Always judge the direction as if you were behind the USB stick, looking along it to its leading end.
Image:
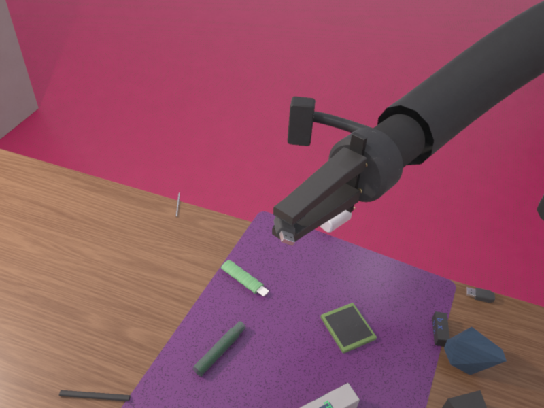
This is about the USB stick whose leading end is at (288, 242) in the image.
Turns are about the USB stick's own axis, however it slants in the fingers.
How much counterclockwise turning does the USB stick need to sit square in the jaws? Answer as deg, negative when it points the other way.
-26
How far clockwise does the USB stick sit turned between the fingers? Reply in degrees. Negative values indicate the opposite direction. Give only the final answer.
-26
